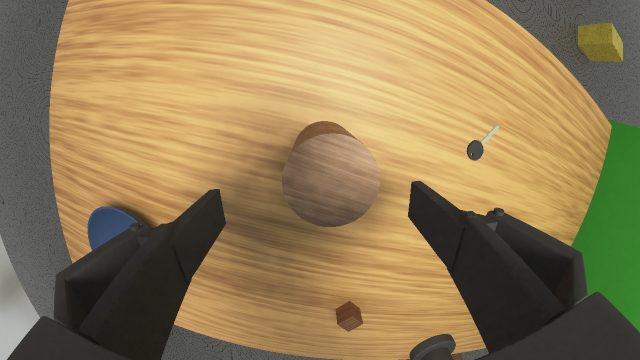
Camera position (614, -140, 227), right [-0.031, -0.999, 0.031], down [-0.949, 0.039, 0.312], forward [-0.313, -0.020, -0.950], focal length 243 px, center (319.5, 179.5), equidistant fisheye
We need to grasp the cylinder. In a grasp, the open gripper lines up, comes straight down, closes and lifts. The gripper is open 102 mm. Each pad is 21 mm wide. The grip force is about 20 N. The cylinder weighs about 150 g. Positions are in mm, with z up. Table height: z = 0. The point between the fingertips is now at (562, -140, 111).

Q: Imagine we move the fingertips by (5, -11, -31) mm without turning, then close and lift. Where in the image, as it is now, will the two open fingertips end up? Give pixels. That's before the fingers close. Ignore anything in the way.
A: (252, 179) and (407, 173)

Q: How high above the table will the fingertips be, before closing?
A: 80 mm

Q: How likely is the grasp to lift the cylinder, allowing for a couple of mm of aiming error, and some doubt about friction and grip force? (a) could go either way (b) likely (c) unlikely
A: b
